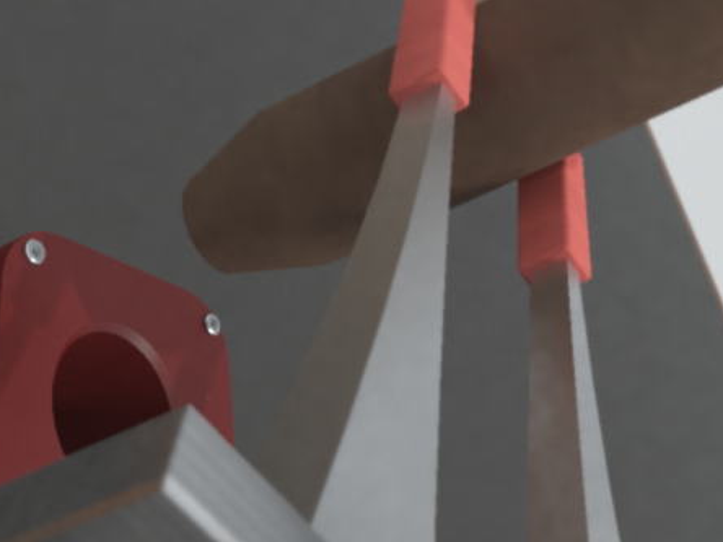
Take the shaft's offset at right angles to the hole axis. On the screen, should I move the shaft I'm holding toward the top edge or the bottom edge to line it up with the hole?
bottom
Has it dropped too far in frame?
No
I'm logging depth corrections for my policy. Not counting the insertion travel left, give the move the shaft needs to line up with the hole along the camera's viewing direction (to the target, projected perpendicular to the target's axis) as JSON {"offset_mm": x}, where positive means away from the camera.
{"offset_mm": -9.0}
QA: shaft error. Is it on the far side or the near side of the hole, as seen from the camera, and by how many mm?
Far side, 9.0 mm
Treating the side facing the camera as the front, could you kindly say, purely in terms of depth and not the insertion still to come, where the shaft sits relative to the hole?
Behind it
